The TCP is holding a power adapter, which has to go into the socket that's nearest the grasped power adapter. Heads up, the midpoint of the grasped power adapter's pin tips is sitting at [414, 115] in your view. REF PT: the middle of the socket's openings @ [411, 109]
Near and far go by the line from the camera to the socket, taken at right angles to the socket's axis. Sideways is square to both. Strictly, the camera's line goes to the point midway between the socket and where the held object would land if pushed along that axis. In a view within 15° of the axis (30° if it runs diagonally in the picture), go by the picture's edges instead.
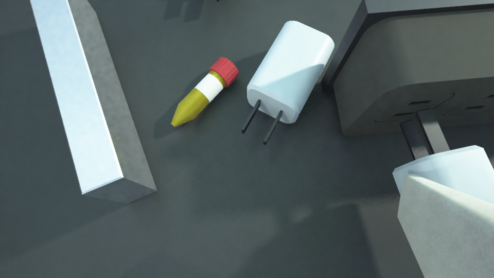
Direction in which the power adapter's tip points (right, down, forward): [-0.21, -0.93, 0.29]
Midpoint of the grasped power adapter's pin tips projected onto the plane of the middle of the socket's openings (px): [412, 108]
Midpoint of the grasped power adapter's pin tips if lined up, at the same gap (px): [413, 116]
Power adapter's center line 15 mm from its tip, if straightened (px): [423, 149]
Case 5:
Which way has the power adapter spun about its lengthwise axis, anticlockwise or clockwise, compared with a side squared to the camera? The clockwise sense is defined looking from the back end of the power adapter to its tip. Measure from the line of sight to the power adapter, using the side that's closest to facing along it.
Clockwise
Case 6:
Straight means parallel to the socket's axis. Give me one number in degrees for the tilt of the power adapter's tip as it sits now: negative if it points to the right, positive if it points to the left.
+6°
